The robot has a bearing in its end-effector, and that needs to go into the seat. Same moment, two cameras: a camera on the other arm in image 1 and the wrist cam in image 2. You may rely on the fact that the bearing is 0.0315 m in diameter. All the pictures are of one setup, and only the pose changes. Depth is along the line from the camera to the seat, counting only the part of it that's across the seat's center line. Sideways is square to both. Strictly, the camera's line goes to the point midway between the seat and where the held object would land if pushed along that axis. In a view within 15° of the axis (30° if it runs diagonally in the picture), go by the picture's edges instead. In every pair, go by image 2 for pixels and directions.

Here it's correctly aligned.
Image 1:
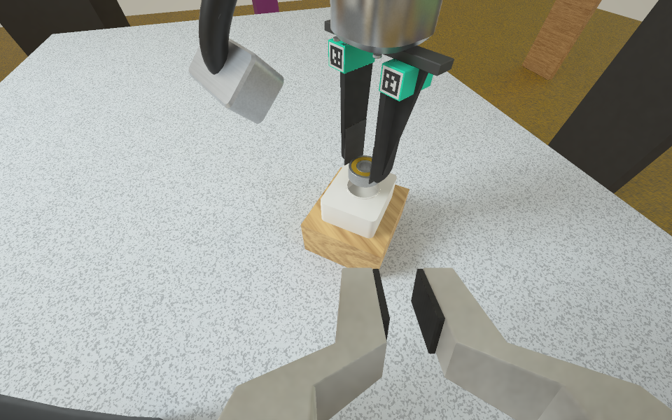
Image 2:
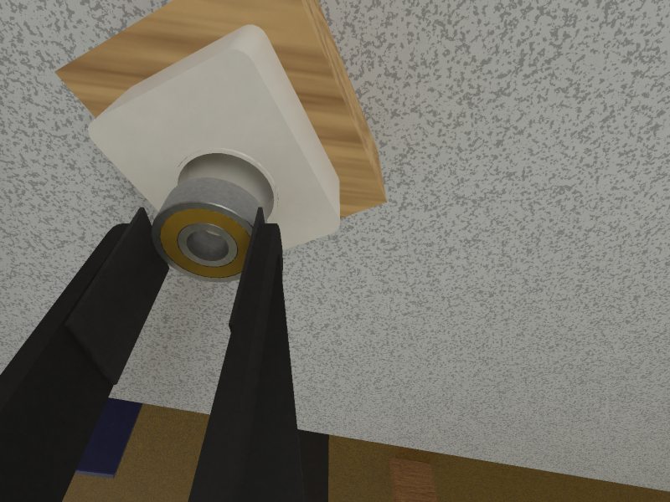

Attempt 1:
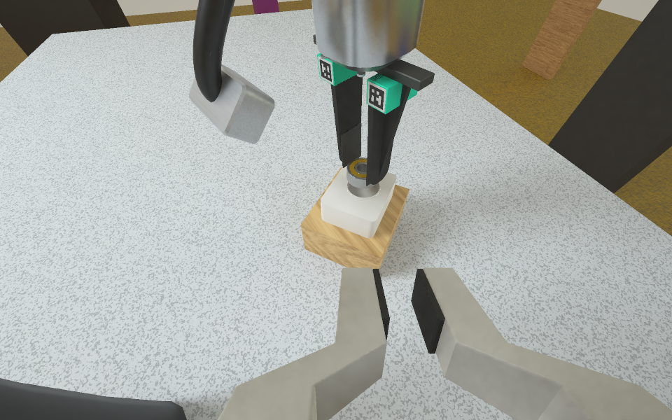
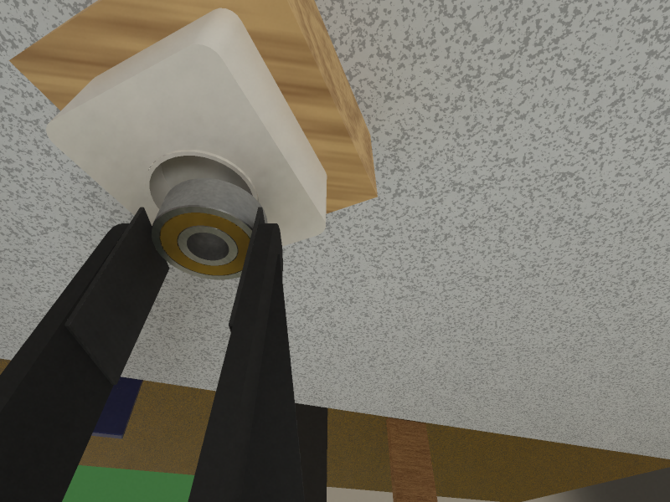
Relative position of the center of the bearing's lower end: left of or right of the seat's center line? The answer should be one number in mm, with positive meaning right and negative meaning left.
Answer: 5.7
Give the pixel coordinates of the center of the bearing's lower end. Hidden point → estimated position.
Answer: (216, 219)

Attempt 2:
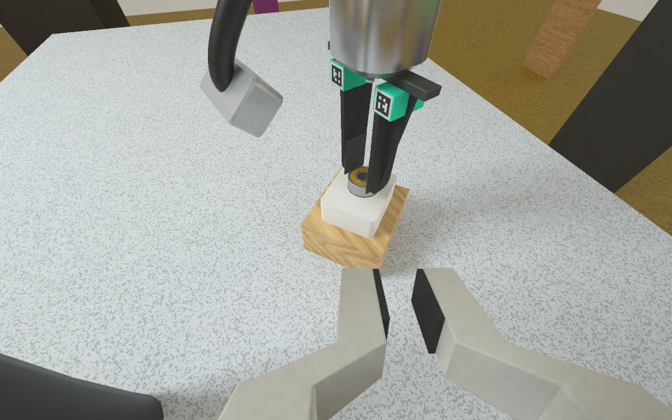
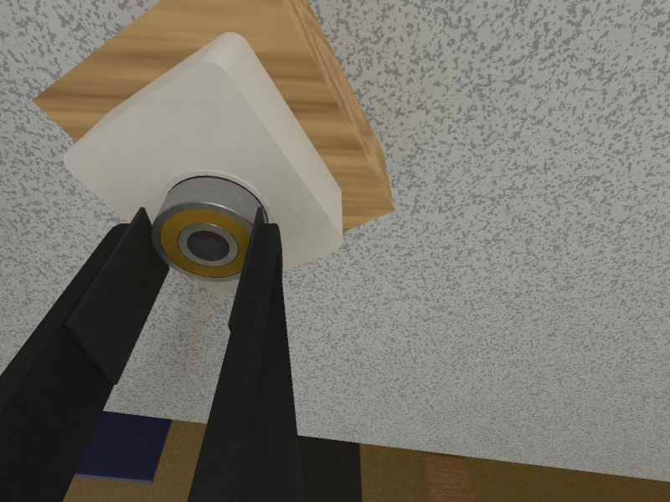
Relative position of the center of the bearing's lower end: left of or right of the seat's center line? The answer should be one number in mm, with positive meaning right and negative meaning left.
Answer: -0.2
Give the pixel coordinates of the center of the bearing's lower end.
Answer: (216, 220)

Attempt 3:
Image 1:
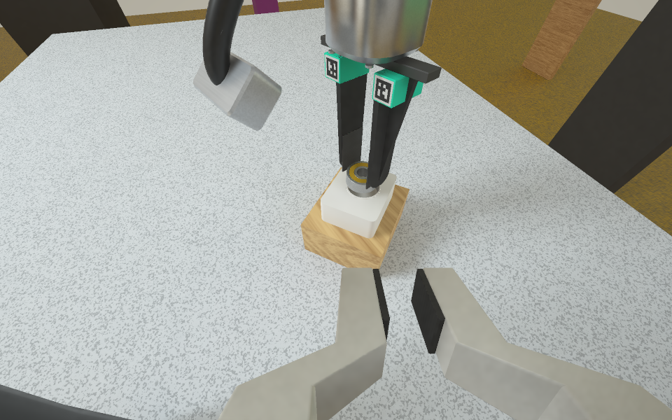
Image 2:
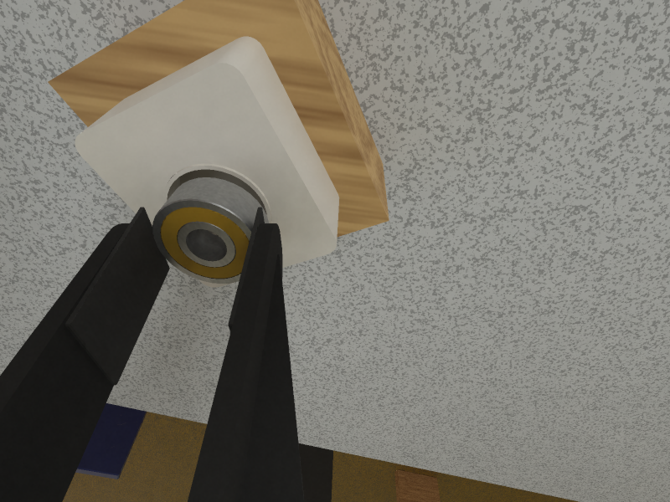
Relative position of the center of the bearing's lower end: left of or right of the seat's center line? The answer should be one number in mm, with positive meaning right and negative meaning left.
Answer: 1.7
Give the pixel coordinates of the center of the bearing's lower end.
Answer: (220, 222)
